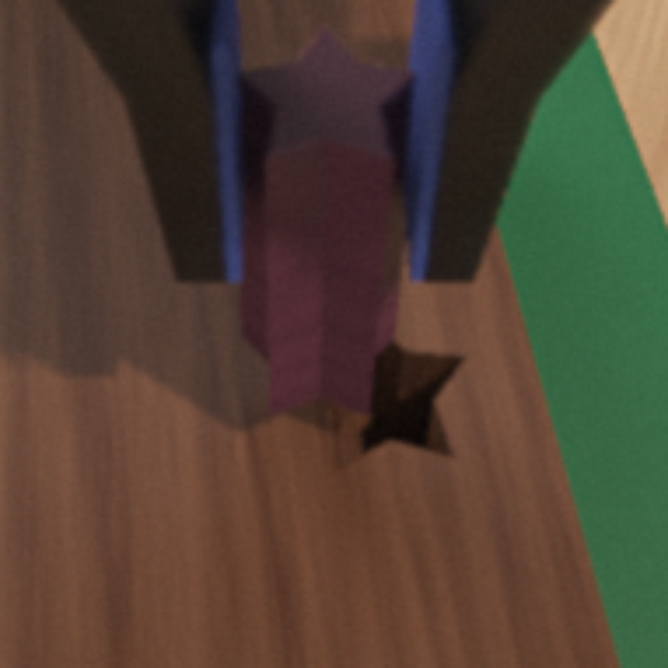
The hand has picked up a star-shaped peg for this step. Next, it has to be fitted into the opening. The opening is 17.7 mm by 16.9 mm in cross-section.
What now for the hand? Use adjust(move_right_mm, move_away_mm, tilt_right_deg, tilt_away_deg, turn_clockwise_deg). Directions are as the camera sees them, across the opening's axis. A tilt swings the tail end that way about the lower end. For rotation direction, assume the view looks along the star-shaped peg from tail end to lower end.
adjust(6.0, 1.2, 0, 0, -7)
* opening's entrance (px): (380, 390)
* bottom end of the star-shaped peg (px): (318, 360)
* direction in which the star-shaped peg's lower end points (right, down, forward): [0.02, 0.64, 0.77]
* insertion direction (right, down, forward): [0.02, 0.63, 0.77]
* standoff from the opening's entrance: 6.6 mm
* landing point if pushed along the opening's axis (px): (317, 396)
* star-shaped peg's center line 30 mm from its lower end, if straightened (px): (324, 148)
